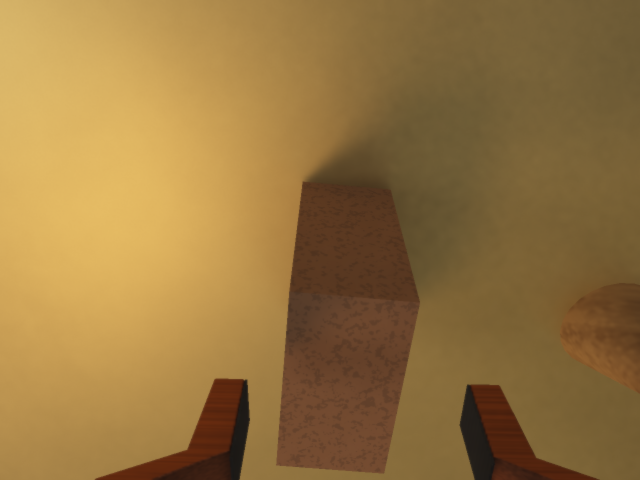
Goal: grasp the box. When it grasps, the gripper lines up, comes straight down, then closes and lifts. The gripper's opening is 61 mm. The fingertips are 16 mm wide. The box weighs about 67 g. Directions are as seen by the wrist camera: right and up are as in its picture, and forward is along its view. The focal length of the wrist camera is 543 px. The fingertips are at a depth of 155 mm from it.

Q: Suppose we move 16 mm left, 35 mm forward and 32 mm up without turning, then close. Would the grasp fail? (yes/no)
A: yes

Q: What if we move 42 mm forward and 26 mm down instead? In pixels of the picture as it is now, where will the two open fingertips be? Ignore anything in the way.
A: (263, 438) and (432, 442)

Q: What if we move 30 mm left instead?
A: (145, 400) and (359, 405)

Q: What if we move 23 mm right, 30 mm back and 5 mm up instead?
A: (332, 419) and (599, 425)

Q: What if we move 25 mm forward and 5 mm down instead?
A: (258, 394) and (443, 398)

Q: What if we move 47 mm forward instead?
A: (265, 362) and (429, 366)

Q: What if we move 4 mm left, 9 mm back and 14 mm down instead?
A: (228, 463) and (456, 469)
